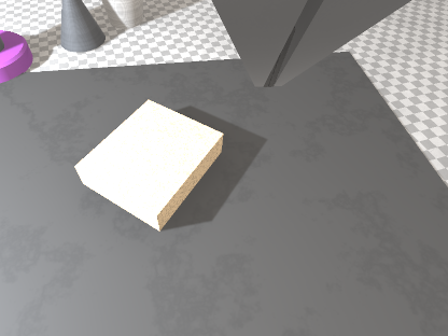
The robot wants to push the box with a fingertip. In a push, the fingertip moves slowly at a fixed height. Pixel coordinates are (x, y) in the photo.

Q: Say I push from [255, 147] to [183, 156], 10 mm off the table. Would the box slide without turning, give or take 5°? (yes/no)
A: no
